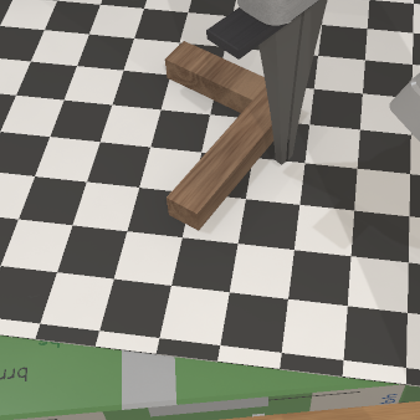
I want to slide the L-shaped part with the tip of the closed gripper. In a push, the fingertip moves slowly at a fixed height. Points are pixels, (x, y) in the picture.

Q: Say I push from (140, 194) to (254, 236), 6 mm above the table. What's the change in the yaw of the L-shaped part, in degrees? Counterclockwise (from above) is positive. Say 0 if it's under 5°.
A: 34
